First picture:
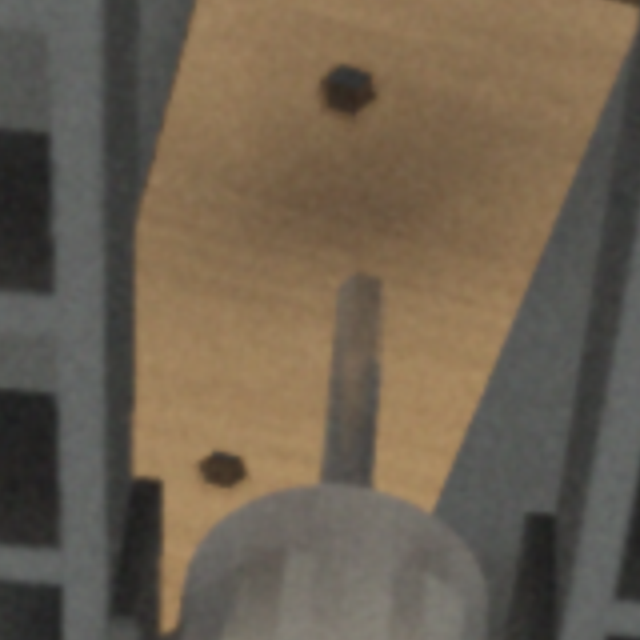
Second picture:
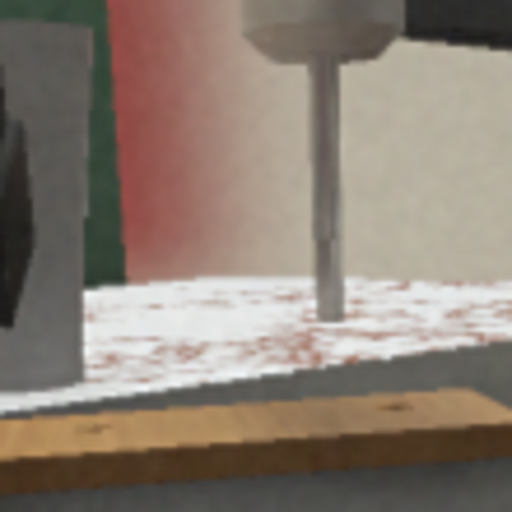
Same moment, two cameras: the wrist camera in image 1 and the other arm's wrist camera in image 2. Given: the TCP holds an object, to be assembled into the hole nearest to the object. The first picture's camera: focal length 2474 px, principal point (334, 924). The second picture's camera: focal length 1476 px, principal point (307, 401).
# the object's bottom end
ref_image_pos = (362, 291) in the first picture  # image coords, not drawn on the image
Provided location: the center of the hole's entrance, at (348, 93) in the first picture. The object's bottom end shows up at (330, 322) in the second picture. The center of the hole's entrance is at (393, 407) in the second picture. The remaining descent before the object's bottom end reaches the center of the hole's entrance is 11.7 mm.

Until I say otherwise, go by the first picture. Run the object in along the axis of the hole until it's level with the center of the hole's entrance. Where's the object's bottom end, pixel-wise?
(368, 198)
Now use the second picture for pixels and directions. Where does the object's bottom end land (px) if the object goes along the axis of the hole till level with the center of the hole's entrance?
(334, 416)
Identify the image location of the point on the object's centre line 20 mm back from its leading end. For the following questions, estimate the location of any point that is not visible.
(325, 156)
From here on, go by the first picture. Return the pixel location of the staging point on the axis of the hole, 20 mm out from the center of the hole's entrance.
(336, 257)
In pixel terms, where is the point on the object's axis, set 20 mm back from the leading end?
(347, 463)
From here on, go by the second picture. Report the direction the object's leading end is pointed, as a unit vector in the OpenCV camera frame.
[0.03, 0.99, 0.11]
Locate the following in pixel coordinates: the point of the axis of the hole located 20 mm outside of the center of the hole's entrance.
(386, 248)
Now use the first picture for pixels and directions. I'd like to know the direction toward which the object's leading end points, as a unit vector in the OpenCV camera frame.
[0.06, -0.75, 0.66]
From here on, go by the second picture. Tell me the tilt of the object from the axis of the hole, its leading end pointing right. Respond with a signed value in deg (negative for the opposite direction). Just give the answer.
-1
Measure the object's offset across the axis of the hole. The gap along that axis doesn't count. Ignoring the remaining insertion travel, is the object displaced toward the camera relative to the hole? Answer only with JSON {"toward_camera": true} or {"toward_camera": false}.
{"toward_camera": true}
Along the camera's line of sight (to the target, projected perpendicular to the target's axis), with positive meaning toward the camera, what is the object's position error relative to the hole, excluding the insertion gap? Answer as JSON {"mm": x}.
{"mm": 5.2}
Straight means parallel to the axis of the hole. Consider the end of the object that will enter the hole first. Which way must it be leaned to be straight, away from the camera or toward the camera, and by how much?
Away from the camera, 2°
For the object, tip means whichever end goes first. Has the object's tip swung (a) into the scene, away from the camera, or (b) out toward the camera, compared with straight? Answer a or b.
b
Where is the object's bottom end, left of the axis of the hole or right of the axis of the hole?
Left
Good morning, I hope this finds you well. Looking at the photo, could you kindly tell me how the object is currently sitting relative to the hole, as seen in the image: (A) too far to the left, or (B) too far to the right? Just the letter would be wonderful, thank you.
A
